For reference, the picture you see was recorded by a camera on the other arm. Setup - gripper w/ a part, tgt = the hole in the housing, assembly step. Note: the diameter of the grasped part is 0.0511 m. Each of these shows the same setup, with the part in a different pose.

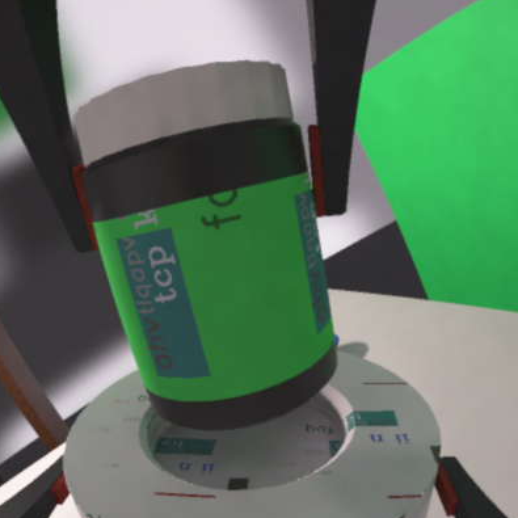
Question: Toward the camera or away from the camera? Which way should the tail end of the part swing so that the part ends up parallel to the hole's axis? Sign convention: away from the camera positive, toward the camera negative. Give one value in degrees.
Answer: 0
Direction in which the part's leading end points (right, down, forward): [0.16, 0.88, 0.45]
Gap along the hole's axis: 9.2 mm

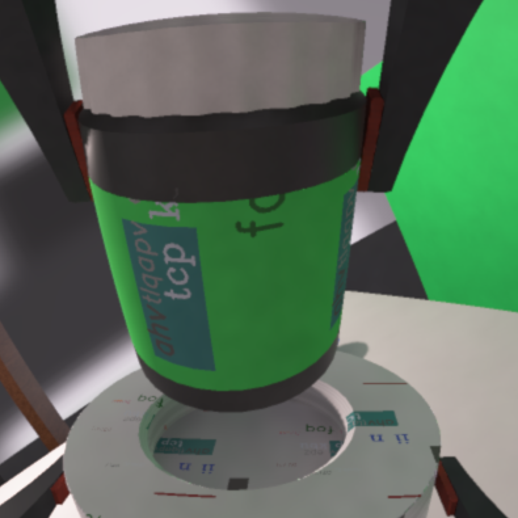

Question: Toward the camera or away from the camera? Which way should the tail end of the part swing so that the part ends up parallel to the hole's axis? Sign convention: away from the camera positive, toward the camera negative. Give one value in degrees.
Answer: 21
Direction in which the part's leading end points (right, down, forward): [-0.05, 0.69, 0.72]
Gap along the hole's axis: 21.9 mm

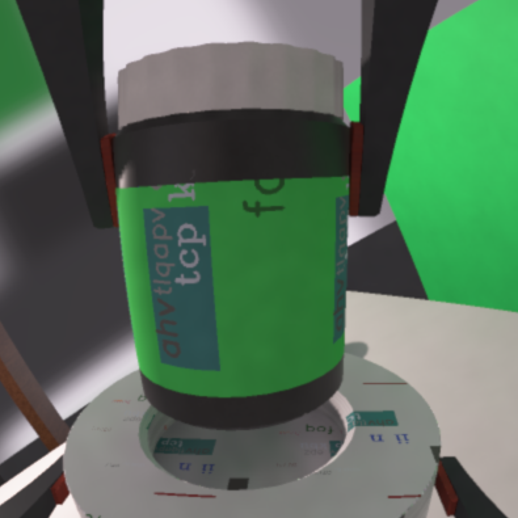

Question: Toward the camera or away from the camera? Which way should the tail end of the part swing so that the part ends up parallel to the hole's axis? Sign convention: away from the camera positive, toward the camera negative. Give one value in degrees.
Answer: 0
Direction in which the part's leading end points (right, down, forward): [0.00, 0.90, 0.43]
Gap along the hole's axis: 11.8 mm
